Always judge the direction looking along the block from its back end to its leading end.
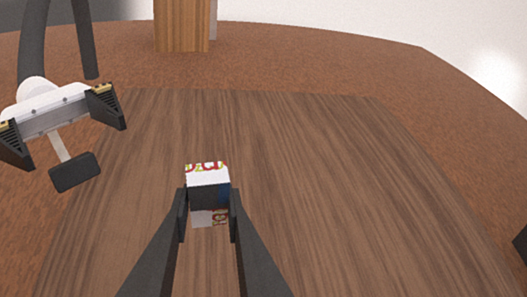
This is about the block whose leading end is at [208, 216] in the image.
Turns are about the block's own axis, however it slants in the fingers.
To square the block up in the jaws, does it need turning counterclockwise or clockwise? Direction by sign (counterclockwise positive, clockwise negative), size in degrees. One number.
-7.7

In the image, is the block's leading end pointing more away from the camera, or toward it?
away
